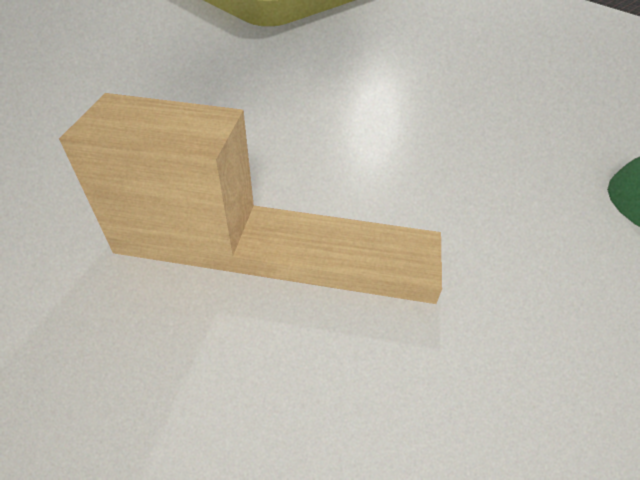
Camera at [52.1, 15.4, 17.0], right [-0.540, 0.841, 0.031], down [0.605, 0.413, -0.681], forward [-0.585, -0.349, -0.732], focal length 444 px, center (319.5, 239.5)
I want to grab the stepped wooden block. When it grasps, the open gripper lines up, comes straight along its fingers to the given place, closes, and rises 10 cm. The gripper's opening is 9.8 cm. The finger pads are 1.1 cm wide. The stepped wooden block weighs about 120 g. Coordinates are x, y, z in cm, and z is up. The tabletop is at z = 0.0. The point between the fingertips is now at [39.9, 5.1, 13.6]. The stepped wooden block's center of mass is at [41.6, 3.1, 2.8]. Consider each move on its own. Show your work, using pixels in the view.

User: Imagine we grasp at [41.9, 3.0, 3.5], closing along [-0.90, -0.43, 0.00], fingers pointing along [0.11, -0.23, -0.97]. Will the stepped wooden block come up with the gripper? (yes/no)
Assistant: Open fingertips: [163, 275] and [229, 131]
Their height above the table: 3.5 cm
Way in: clear.
The fingers overlap it by 3.5 cm from their tips.
Width at the pads: 3.6 cm
Once gripped, the pads press on it head-on.
Weight: about 120 g
Center of mass: [210, 201]
The pads can hold that.
Answer: yes

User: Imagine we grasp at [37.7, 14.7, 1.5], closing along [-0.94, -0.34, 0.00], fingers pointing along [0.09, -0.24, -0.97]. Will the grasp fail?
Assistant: Open fingertips: [467, 371] and [467, 201]
Their height above the table: 1.5 cm
Way in: clear.
Between the pads: nothing. They close 10.5 cm to the side of it.
Answer: Yes

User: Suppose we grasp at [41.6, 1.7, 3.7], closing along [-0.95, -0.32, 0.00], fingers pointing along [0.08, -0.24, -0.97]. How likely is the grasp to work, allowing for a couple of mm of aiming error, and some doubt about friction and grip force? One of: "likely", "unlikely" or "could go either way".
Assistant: Open fingertips: [130, 250] and [225, 119]
Their height above the table: 3.7 cm
Way in: clear.
The fingers overlap it by 3.3 cm from their tips.
Width at the pads: 3.6 cm
Once gripped, the pads press on it head-on.
Weight: about 120 g
Center of mass: [210, 201]
The pads can hold that.
Answer: likely

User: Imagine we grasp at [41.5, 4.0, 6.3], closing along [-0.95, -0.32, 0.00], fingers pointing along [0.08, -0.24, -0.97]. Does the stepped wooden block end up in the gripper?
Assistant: Open fingertips: [157, 226] and [256, 86]
Their height above the table: 6.3 cm
Way in: clear.
The fingers overlap it by 0.6 cm from their tips.
Width at the pads: 3.6 cm
Once gripped, the pads press on it head-on.
Weight: about 120 g
Center of mass: [210, 201]
The pads can hold that.
Answer: Yes.
